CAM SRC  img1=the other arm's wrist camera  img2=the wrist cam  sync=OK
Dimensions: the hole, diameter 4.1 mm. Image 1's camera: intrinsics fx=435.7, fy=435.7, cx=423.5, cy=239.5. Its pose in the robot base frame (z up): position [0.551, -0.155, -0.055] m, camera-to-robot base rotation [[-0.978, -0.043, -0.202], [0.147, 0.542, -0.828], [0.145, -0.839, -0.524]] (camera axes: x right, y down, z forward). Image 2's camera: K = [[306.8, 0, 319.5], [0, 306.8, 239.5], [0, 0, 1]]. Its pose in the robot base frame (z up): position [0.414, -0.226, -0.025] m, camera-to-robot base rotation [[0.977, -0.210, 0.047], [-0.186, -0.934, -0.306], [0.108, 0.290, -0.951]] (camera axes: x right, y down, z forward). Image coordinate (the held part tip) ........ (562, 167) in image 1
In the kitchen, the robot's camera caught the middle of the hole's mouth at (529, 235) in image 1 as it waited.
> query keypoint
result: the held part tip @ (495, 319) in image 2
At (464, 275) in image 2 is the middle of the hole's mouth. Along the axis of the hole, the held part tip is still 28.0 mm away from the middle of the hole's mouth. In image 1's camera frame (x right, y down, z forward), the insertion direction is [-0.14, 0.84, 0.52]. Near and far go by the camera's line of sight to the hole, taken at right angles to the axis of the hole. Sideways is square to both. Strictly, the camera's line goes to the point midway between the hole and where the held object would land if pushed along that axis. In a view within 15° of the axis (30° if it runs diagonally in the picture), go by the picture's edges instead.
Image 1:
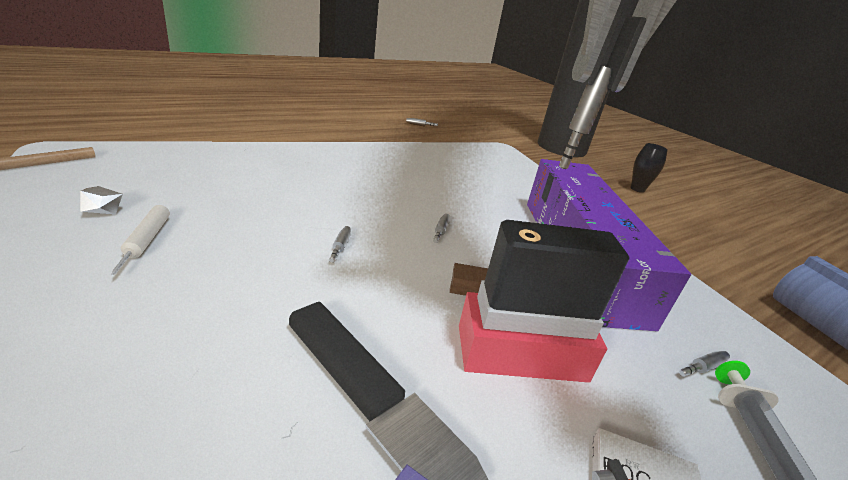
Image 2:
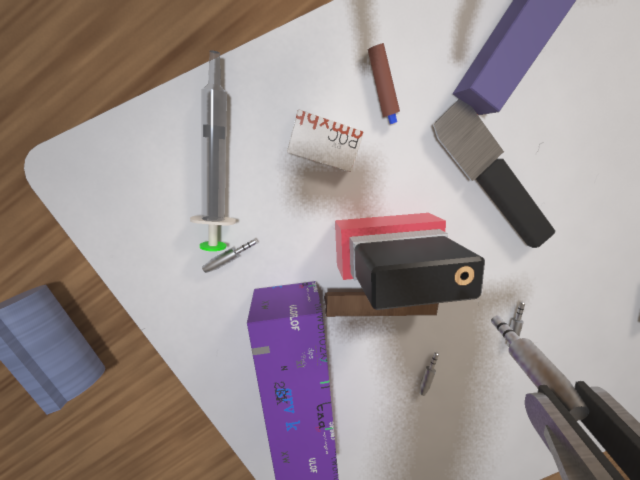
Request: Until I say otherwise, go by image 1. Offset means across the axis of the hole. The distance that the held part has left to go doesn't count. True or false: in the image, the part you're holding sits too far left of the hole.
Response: False
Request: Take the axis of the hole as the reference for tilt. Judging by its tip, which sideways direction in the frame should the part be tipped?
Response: Right
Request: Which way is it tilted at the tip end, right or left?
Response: left
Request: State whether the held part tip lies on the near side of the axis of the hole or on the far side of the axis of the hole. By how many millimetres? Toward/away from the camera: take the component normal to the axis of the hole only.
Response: Far side, 4.7 mm
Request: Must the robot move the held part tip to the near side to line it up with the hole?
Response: Yes
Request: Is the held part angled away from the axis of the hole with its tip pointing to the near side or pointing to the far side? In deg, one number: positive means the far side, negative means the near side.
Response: -6
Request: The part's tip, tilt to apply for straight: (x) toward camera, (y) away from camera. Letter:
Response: y
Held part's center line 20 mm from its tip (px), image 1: (585, 113)
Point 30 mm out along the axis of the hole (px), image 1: (552, 164)
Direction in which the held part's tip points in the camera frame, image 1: [-0.25, 0.86, 0.45]
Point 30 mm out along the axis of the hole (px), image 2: (515, 312)
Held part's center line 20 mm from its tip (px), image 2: (534, 363)
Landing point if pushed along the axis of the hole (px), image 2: (452, 283)
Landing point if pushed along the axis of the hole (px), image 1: (540, 233)
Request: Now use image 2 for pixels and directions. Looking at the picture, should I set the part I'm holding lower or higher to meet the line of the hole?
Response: higher
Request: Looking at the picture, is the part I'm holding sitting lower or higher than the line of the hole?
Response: lower
